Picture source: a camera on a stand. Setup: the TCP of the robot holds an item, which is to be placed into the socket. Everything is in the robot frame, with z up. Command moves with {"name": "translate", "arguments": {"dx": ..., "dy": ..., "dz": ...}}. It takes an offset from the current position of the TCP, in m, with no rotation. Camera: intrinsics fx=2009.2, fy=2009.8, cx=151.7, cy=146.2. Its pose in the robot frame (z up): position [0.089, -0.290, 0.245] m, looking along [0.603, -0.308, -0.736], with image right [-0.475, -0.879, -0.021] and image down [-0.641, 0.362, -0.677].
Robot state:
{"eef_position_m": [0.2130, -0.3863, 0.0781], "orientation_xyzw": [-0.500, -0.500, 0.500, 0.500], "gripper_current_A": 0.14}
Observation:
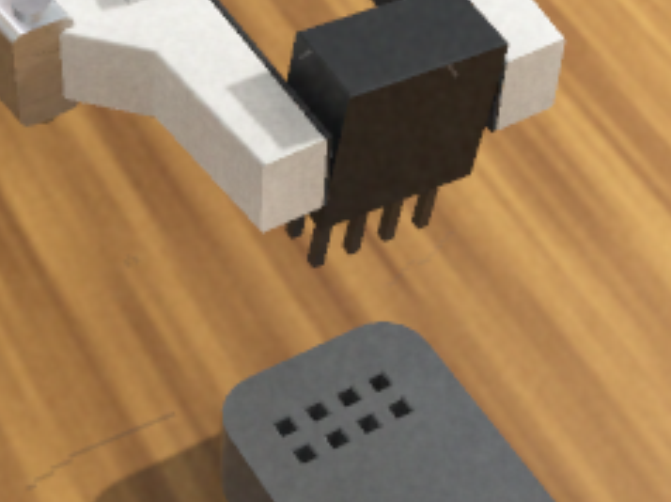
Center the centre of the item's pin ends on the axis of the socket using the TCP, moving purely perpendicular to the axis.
{"name": "translate", "arguments": {"dx": -0.0004, "dy": 0.0001, "dz": 0.0000}}
